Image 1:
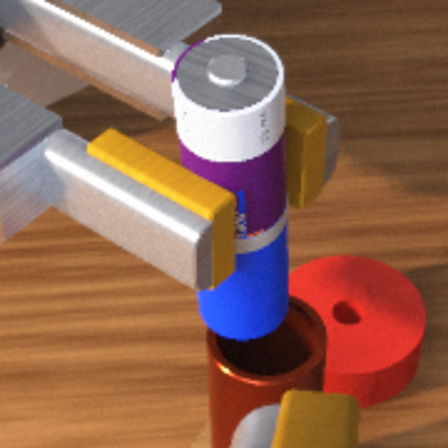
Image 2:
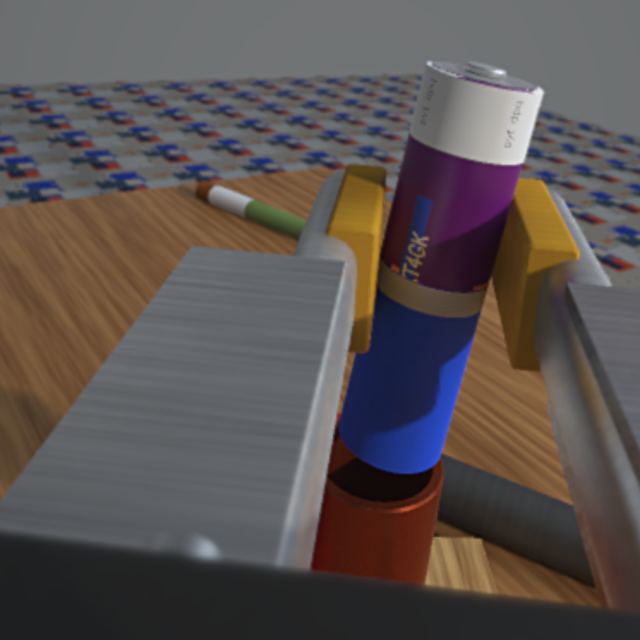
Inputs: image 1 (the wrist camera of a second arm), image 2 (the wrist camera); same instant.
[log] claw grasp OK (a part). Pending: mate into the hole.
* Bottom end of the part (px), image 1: x=244, y=302
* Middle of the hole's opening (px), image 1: x=266, y=335
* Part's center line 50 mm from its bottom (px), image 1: x=232, y=135
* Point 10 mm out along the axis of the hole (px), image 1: x=267, y=303
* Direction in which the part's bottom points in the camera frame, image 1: [0.04, 0.56, 0.83]
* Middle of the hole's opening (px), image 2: x=376, y=458
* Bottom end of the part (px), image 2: x=389, y=437
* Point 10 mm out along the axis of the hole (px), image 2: x=382, y=411
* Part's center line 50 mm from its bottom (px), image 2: x=460, y=166
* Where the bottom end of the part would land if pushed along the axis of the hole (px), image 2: x=383, y=478
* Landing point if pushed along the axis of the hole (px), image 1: x=244, y=329
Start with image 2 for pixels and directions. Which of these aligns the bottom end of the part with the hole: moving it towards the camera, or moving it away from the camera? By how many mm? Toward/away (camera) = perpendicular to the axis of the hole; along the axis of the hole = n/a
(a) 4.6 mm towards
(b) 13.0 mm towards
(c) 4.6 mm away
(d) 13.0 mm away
c
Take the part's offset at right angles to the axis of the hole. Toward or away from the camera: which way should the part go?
Away from the camera
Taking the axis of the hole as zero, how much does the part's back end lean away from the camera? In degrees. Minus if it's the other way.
2.0
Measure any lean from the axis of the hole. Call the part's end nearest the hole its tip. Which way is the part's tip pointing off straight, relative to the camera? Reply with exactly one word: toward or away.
toward
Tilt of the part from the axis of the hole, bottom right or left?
Left
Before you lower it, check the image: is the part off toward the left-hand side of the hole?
No
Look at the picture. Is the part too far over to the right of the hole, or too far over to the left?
right
